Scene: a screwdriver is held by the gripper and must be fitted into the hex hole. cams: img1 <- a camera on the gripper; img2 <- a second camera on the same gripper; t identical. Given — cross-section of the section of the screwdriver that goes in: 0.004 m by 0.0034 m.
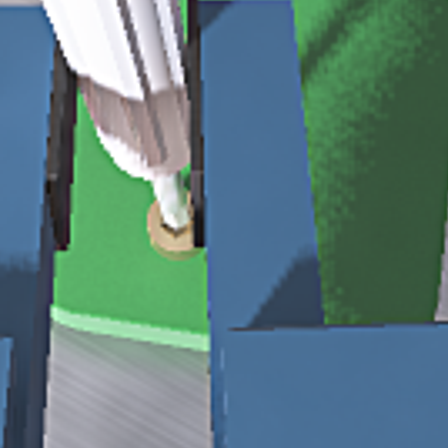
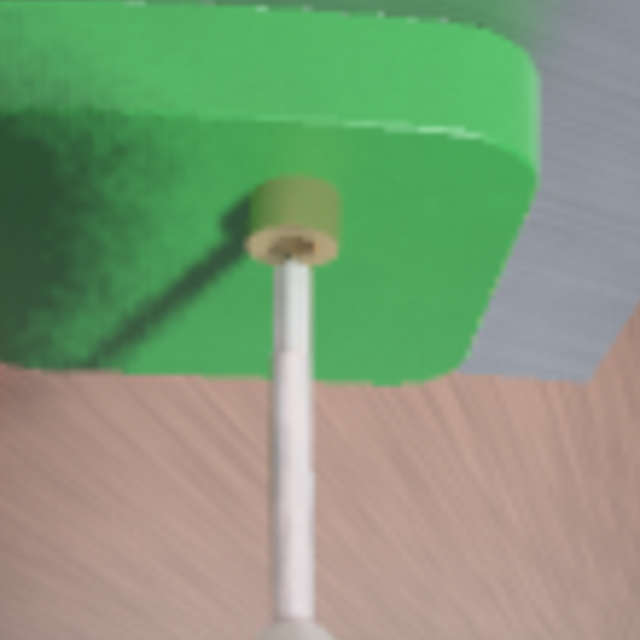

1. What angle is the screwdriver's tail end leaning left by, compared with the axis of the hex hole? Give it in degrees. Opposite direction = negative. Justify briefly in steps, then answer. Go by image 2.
Leading end at (291, 269)
30 mm back along its center line: (292, 555)
If it were straight, that would be at (277, 557)
The difference has a component of 14.6 px right
At about 10.87 px/mm, that's 14.6 / 10.87 = 1.3 mm
Its tail end leans asin(1.3 / 30) = 2° that way, so its leading end points left
Final answer: -2
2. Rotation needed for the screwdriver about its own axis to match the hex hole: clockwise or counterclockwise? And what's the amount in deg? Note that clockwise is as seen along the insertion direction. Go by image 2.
Unclear from this view: somewhere between 34° clockwise and 5° clockwise. A closer look or another angle would help.
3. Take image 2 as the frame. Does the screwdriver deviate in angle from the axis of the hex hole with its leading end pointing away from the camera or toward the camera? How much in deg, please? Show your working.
If it were straight, the screwdriver would be seen about 63° from end-on
It's seen about 61° from end-on
Its tail end leans 63 - 61 = 2° toward the camera, so its leading end points away from the camera
Final answer: Away, 2°
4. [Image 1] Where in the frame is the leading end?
(177, 216)
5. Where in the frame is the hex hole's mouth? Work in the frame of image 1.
(178, 220)
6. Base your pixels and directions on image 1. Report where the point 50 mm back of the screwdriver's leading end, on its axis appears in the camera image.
(145, 106)
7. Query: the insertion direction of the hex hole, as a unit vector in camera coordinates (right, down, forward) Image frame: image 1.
[-0.01, 0.38, 0.93]
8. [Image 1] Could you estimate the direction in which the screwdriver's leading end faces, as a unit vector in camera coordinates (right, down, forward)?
[0.04, 0.36, 0.93]
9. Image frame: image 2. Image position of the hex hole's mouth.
(292, 247)
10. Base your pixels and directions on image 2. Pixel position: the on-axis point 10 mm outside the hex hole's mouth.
(287, 337)
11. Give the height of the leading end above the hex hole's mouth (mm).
2.5 mm
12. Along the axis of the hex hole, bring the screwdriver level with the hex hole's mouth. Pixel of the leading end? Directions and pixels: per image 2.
(293, 247)
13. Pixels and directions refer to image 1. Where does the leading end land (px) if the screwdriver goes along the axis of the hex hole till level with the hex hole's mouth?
(177, 220)
